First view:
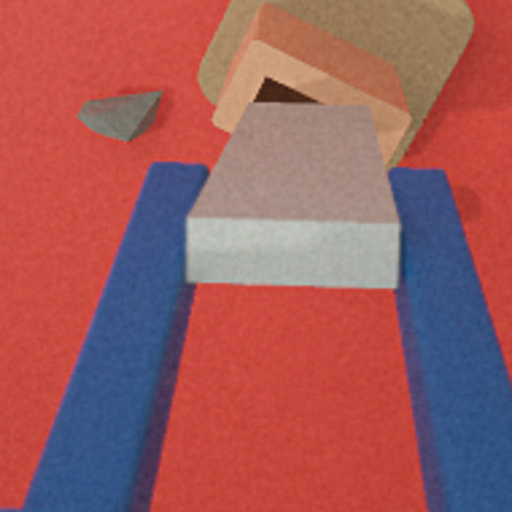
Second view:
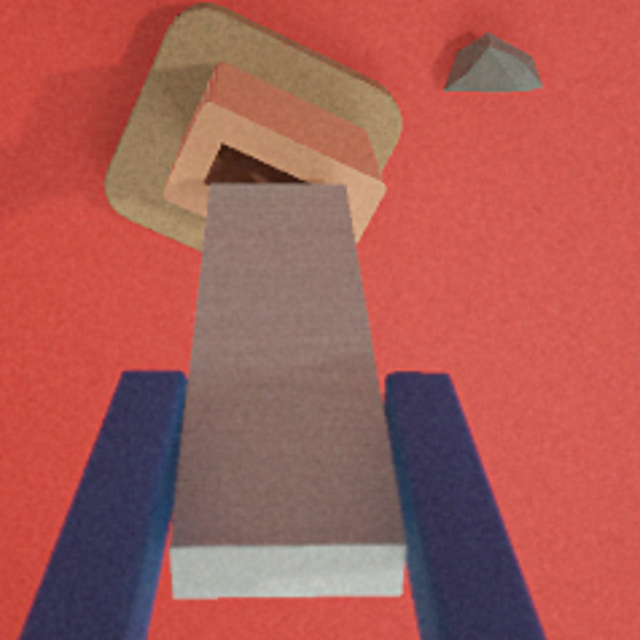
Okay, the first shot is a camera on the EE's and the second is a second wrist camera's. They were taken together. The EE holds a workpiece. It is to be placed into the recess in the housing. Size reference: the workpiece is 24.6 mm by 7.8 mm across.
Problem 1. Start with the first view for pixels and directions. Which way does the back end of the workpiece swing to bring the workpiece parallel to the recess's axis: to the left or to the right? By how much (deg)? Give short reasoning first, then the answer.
Tip at [308, 122]
50 mm back along its center line: [301, 182]
If it were straight, that would be at [306, 228]
The difference has a component of 5.5 px to the left
At about 6.55 px/mm, that's 5.5 / 6.55 = 0.8 mm
Its back end leans asin(0.8 / 50) = 1° that way, so its tip points to the right
So: Right, 1°

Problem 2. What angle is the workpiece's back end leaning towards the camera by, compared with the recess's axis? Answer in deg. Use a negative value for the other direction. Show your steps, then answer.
Tip at [308, 122]
50 mm back along its center line: [301, 182]
If it were straight, that would be at [306, 228]
The difference has a component of 44.5 px nearer to the camera
At about 6.03 px/mm, that's 44.5 / 6.03 = 7.4 mm
Its back end leans asin(7.4 / 50) = 9° that way, so its tip points further from the camera
So: 9

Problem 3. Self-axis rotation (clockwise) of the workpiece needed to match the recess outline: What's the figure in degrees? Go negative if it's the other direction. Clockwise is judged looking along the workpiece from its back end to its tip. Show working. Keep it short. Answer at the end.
Across its tip, its midline runs from [248, 120] to [368, 124]
Matched to the recess, that would run from [254, 95] to [361, 149]
So it's rolled about 25° anticlockwise
So: 25
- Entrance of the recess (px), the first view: [311, 119]
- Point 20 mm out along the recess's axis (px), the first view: [311, 154]
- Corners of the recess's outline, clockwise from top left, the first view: [266, 75], [375, 128], [355, 162], [247, 111]
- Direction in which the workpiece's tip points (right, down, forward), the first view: [0.00, -0.14, 0.99]
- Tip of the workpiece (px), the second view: [277, 202]
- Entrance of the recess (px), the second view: [274, 191]
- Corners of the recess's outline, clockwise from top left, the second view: [222, 142], [345, 199], [325, 238], [202, 183]
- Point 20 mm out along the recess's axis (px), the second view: [273, 229]
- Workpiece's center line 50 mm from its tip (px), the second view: [282, 372]
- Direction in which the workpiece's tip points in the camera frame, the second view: [-0.03, -0.50, 0.87]
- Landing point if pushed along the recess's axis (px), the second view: [277, 195]
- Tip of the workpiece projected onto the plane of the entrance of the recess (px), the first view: [308, 116]
